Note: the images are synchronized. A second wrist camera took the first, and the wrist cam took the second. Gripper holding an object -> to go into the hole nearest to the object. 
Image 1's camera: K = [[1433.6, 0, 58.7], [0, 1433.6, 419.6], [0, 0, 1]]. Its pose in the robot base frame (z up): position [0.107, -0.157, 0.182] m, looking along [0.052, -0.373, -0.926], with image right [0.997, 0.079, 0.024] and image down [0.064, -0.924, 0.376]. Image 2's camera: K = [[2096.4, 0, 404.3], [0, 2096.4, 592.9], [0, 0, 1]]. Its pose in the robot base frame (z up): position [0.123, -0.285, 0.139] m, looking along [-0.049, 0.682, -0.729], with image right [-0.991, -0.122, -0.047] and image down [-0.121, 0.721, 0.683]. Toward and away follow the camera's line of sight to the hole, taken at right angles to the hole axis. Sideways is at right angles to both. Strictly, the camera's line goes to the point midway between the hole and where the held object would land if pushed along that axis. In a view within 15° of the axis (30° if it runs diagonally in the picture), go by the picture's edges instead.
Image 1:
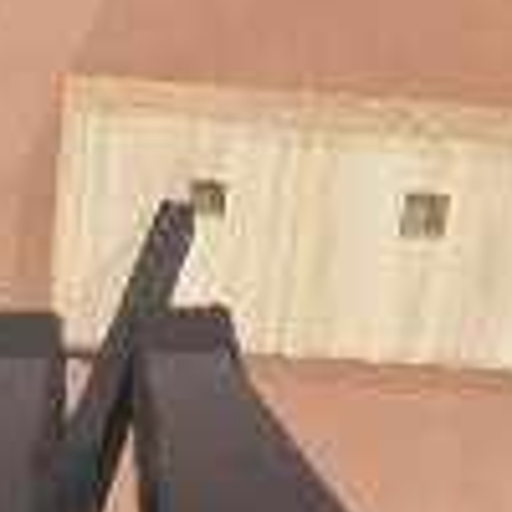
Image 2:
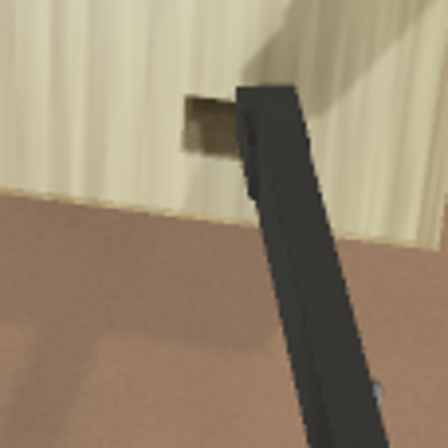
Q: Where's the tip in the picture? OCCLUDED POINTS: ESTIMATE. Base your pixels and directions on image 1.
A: (177, 218)
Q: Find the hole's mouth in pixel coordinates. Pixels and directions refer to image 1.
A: (207, 199)
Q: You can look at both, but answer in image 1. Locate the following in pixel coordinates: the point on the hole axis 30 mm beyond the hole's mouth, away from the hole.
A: (240, 262)
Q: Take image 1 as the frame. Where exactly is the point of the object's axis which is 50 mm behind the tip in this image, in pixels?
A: (123, 367)
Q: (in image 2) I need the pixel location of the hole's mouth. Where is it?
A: (214, 128)
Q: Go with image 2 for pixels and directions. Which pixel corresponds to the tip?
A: (265, 111)
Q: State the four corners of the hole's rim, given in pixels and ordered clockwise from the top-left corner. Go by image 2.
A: (185, 96), (248, 104), (243, 159), (182, 151)
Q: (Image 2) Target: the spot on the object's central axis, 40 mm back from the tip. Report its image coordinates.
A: (338, 413)
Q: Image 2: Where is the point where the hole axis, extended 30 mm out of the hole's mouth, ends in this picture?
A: (163, 364)
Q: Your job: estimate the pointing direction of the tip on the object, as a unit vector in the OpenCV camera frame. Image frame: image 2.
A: [-0.16, -0.64, 0.75]
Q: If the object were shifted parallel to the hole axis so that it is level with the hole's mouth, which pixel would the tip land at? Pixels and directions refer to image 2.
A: (266, 105)
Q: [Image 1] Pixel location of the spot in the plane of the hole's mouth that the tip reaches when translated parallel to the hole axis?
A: (177, 216)
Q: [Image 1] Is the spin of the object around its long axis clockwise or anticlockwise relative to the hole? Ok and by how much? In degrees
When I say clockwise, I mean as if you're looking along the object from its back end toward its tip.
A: Anticlockwise, 5°
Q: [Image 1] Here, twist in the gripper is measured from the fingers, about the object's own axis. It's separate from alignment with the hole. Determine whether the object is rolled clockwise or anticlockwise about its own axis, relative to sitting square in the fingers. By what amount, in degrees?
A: Clockwise, 2°
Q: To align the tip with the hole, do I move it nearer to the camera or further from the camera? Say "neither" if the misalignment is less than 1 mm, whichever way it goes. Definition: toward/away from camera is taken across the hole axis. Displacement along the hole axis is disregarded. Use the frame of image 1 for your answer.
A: neither
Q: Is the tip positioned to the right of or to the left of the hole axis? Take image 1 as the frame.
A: Left
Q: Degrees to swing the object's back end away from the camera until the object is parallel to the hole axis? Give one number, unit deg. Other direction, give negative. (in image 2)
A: +6
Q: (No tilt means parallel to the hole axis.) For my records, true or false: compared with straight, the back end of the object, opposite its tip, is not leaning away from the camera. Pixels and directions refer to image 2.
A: True
